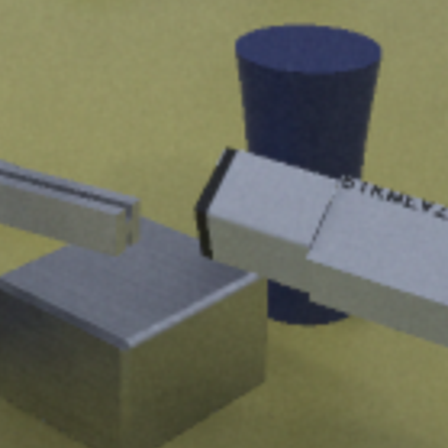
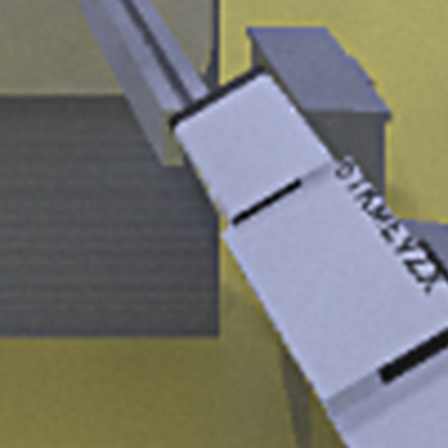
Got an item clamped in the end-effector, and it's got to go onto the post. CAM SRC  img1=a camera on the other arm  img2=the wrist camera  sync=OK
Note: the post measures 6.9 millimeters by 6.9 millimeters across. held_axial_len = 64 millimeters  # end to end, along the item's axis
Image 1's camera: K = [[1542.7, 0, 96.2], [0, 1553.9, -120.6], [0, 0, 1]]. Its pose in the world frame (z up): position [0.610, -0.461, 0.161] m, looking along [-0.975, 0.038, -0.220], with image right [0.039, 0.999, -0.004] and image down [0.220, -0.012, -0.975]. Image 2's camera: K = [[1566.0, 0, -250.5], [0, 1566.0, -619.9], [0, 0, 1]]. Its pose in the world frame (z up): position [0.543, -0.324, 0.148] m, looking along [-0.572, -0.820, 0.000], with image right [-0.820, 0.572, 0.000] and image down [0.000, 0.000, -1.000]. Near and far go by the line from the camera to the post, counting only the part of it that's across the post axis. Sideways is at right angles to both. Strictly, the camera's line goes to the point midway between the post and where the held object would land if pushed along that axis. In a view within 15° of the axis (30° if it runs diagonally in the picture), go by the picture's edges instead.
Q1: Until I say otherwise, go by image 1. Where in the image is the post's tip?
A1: [128, 227]
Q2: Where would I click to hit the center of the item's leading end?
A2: [213, 201]
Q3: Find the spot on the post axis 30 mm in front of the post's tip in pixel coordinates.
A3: [307, 277]
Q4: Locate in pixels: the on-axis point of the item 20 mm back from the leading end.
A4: [342, 242]
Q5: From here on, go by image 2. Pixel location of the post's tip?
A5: [191, 137]
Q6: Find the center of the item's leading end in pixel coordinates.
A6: [236, 132]
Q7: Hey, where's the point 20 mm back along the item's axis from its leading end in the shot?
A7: [318, 252]
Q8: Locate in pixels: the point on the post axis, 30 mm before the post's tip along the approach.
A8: [274, 280]
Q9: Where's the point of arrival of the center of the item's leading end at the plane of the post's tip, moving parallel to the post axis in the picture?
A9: [200, 76]
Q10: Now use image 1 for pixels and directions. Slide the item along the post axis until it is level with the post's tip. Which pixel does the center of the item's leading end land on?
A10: [132, 180]
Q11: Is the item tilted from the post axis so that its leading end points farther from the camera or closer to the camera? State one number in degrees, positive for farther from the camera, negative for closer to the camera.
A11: -8
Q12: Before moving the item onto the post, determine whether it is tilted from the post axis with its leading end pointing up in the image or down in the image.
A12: Up
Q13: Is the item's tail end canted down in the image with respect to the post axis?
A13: Yes
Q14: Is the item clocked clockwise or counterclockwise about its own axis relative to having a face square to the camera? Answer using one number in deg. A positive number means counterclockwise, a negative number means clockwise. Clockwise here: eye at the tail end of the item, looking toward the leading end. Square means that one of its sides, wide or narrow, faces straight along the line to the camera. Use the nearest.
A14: -32
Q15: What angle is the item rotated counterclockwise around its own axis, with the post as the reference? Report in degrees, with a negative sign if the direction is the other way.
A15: +30
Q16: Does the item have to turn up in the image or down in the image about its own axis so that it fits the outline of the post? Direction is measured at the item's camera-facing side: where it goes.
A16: Up
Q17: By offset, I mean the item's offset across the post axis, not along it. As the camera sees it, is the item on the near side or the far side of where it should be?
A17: the near side
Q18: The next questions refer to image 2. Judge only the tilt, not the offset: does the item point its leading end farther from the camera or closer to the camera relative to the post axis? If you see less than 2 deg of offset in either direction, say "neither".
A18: Closer
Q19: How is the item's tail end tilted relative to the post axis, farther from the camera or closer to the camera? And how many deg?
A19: 9 deg farther
